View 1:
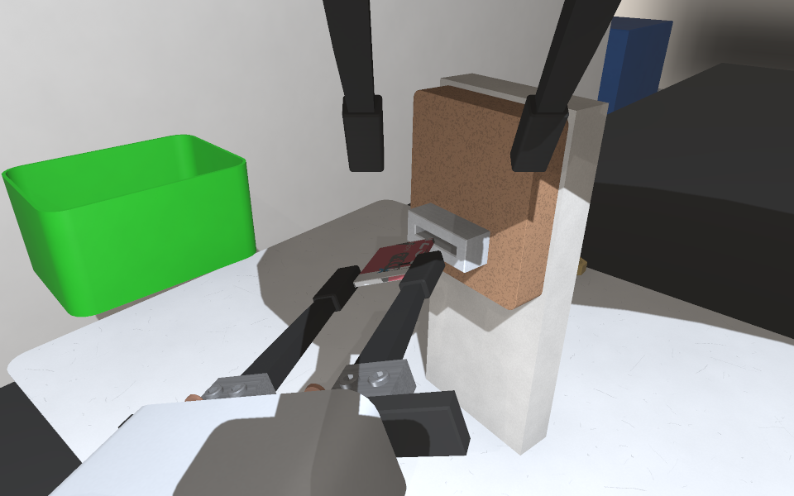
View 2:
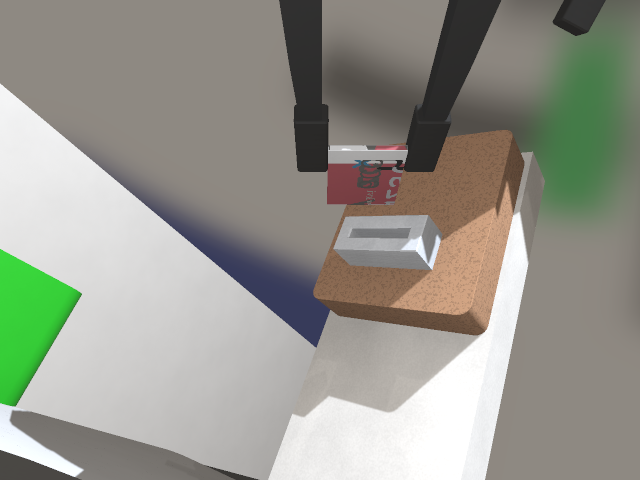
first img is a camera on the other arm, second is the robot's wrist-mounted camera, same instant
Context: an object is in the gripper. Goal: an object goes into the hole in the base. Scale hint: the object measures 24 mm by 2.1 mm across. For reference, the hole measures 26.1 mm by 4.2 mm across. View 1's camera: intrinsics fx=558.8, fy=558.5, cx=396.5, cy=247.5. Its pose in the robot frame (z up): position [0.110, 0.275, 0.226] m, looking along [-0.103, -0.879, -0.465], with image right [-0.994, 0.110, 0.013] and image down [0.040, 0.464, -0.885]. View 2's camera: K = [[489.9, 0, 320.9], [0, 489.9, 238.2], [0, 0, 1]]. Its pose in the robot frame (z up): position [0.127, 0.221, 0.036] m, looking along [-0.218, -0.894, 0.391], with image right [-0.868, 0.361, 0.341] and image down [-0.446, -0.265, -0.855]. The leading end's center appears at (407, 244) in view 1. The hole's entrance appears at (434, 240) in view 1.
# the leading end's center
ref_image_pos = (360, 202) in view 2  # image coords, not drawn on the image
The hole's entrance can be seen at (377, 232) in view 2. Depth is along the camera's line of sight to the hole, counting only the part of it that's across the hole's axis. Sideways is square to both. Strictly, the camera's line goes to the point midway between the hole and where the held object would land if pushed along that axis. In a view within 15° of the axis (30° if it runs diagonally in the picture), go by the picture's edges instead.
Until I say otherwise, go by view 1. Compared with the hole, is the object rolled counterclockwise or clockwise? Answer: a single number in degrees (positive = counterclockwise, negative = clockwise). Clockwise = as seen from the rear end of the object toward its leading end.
21
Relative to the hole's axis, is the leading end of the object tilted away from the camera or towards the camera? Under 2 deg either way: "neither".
Away
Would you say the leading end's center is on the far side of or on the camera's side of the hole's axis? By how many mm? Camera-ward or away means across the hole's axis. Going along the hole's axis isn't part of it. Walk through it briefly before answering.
View 1: leading end at (407, 244), hole at (434, 240)
View 2: leading end at (360, 202), hole at (377, 232)
Let g be the gap along the axis, d the offset away from view 1's camera, and s the offset downward in view 1
s ≈ -2.2 mm
In view 1 it looks 11.2 mm out along the axis: 0.79 g + 0.61 d = 11.2
In view 2 it looks 2.3 mm across the axis (right is positive): -0.96 d - 0.29 s = 2.3
Solving: g = 15.5 mm, d = -1.7 mm
=> Camera's side, 1.7 mm
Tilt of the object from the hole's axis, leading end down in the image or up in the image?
Up
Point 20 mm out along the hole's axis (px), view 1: (398, 253)
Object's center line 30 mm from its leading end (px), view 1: (384, 277)
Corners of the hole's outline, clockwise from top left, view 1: (415, 225), (455, 247), (455, 256), (415, 234)
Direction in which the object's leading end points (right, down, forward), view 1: [0.29, -0.41, 0.86]
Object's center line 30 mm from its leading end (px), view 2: (367, 151)
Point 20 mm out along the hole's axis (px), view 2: (351, 202)
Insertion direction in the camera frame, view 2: [0.54, 0.52, 0.66]
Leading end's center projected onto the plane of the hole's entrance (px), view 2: (380, 225)
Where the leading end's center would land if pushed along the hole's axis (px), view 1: (435, 234)
